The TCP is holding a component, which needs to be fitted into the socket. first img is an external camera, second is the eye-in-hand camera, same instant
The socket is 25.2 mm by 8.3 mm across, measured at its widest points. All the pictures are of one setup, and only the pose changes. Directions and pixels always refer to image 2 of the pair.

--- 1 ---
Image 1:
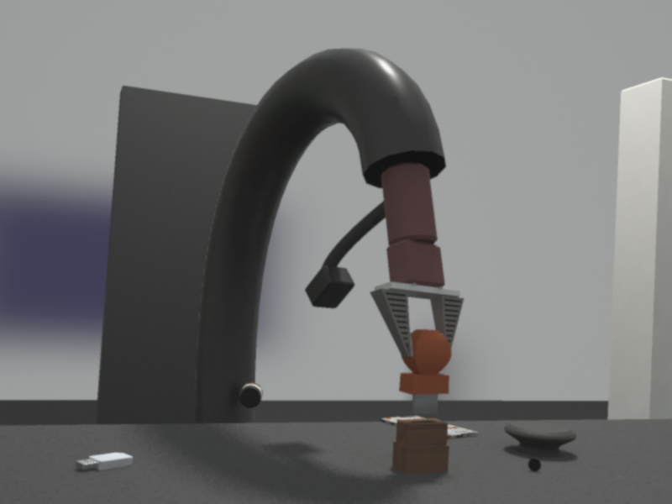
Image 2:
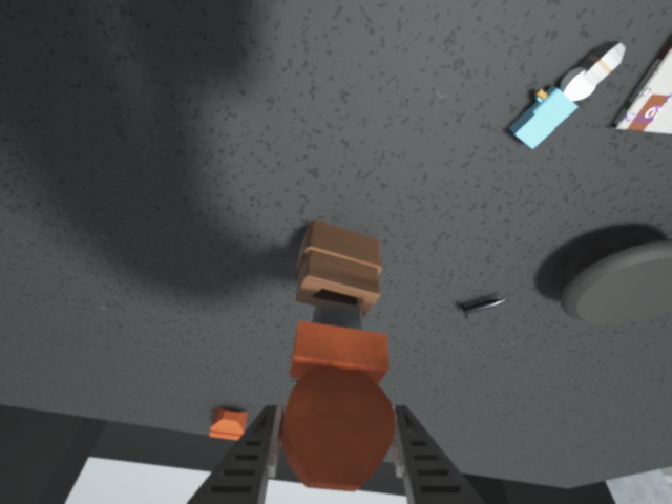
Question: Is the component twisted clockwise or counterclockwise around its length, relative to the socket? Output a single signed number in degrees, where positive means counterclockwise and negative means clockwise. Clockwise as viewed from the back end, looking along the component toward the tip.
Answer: 8.0
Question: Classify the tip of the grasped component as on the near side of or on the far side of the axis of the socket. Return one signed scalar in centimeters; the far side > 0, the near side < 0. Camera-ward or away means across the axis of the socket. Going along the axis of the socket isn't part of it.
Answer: -0.16
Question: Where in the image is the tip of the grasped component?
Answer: [340, 307]
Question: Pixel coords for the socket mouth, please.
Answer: [337, 298]
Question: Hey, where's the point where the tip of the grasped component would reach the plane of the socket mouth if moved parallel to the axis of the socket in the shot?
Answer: [340, 296]
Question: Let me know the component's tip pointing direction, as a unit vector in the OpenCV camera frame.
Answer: [0.04, -0.69, 0.72]

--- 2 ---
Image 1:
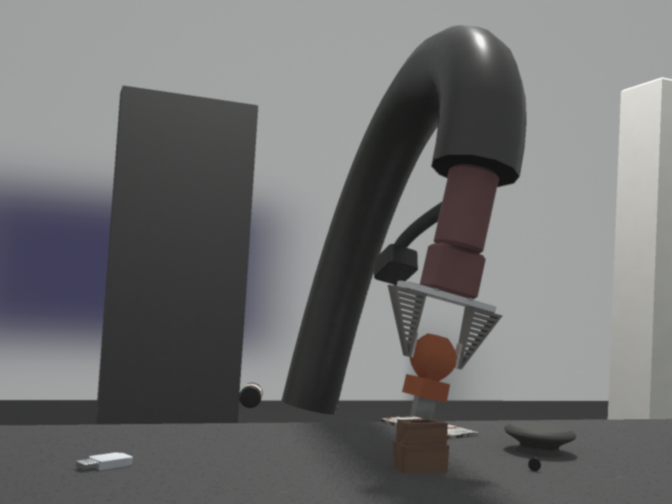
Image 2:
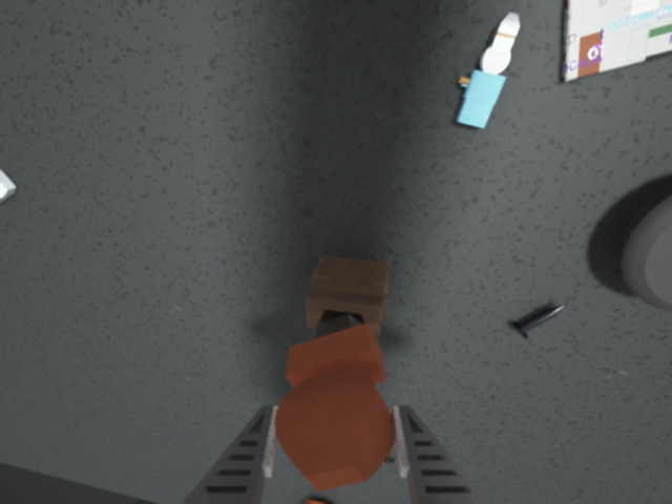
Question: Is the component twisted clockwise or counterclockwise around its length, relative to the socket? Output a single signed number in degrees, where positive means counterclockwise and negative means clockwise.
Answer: 22.5
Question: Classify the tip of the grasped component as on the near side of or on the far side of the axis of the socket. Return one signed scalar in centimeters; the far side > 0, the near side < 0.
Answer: 0.16
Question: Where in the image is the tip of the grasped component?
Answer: [335, 324]
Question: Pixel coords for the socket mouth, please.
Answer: [342, 318]
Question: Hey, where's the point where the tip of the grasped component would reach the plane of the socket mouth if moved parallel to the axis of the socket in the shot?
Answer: [337, 319]
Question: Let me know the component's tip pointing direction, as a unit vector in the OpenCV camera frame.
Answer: [0.00, -0.48, 0.88]

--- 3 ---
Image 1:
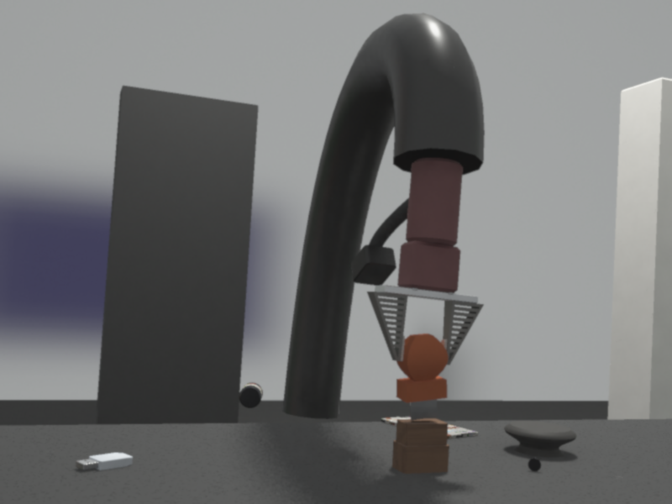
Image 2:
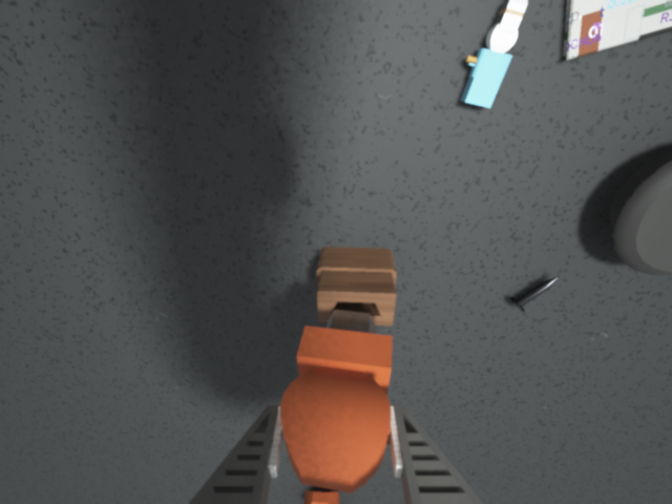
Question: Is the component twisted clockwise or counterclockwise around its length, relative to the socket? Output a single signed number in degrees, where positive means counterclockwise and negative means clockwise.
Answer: 0.0
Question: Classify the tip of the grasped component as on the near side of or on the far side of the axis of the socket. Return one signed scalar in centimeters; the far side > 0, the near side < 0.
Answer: 0.17
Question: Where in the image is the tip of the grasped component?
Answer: [352, 316]
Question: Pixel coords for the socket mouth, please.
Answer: [355, 309]
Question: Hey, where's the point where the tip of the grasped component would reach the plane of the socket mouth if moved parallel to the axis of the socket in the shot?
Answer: [352, 312]
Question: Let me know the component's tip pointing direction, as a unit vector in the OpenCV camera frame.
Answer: [0.16, -0.58, 0.80]

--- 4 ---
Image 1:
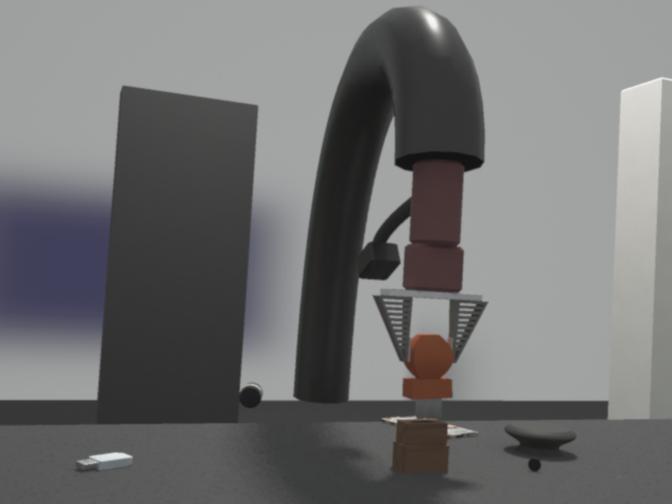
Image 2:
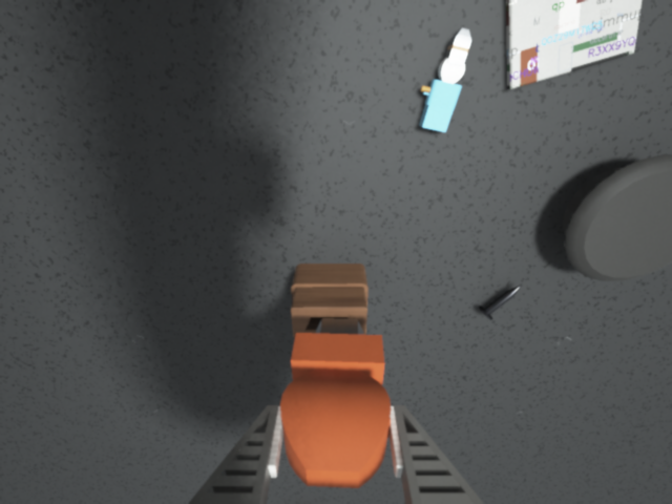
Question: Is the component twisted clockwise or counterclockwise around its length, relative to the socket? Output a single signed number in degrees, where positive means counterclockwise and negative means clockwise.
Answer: -0.3
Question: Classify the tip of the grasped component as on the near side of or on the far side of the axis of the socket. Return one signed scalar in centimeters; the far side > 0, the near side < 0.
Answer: -0.24
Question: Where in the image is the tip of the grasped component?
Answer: [339, 324]
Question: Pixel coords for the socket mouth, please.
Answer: [329, 324]
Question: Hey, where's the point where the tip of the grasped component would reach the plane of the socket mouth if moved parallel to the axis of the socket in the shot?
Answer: [339, 320]
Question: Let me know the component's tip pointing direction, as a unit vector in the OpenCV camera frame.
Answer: [0.04, -0.48, 0.88]
